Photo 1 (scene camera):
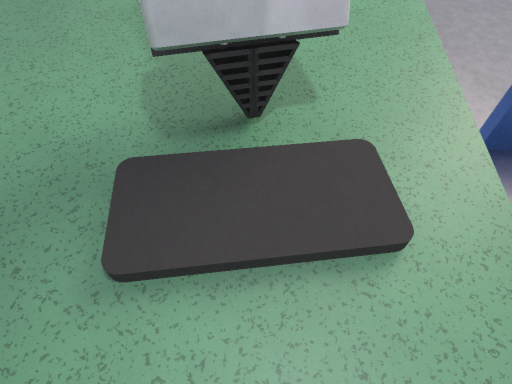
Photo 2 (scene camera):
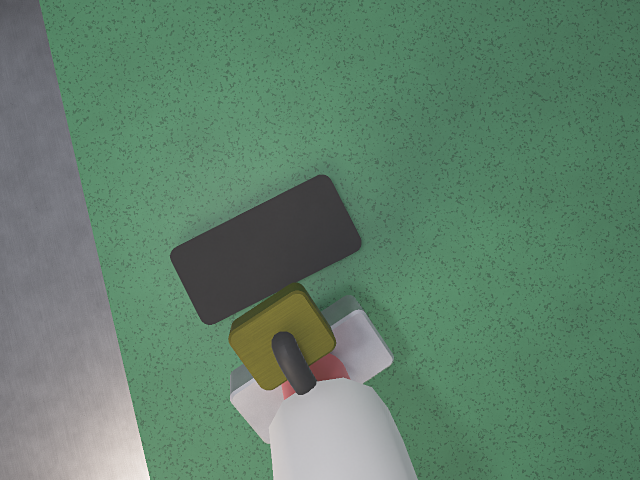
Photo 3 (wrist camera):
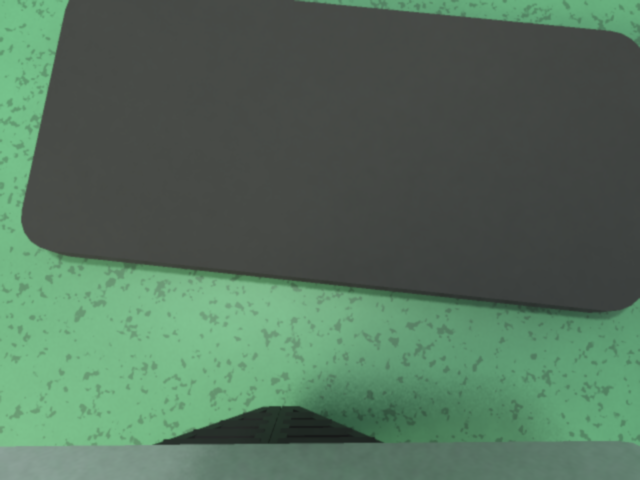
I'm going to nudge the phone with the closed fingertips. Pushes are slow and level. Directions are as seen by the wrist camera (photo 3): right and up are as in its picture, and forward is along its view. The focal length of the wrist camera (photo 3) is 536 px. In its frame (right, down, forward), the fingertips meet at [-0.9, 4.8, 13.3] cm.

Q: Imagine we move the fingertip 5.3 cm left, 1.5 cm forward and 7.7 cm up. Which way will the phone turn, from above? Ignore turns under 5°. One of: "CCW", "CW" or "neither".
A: CW

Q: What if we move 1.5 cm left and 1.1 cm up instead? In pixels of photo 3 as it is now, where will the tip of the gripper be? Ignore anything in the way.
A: [221, 389]

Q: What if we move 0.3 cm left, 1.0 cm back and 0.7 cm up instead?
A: [263, 417]
